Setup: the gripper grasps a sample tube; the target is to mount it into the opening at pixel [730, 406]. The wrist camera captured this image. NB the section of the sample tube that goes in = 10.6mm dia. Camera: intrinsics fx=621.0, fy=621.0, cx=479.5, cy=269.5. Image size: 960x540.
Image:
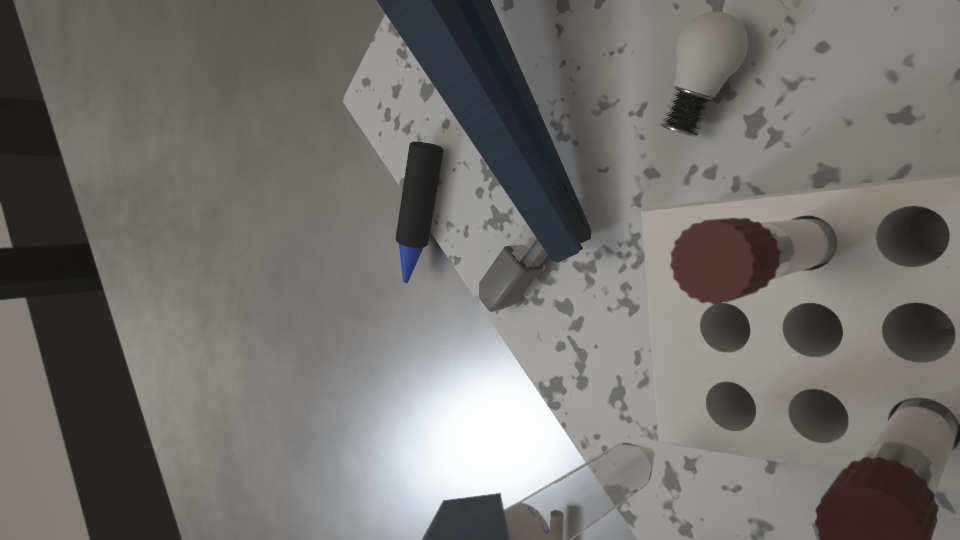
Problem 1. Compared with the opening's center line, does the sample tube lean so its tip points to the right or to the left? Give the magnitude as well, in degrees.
0°
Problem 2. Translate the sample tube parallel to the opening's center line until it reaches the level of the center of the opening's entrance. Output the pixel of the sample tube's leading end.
x=681, y=432
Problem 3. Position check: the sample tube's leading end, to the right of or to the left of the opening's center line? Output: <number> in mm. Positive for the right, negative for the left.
-12
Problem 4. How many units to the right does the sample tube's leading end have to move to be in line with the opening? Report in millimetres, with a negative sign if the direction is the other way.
12
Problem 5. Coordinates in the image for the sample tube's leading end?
x=649, y=453
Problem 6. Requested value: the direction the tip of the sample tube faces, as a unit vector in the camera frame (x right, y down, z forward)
[0.67, -0.09, 0.74]
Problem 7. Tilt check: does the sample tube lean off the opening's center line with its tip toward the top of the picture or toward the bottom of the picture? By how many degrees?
0°
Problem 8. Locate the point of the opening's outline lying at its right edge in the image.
x=756, y=412
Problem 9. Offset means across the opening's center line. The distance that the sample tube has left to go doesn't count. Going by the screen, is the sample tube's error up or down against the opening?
The error is down on the screen.
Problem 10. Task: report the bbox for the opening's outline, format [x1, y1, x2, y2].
[705, 381, 756, 431]
